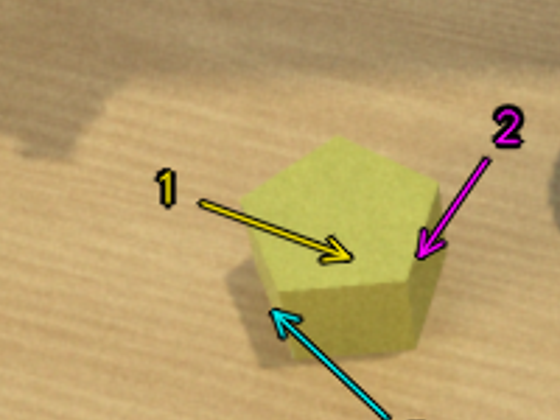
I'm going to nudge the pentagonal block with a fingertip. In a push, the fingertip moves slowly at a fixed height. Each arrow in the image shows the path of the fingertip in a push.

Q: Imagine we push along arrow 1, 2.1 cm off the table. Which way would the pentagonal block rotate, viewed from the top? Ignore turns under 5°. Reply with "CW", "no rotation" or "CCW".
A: CCW
